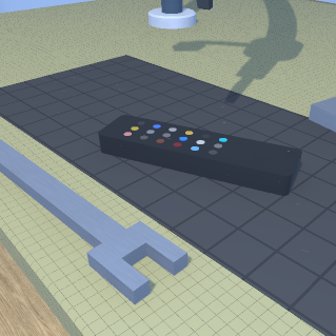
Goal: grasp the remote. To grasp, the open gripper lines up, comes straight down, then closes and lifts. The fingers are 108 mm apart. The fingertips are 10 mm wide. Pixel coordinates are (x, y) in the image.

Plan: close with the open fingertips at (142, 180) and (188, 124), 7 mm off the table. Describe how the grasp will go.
It's held firmly, and lifts cleanly.
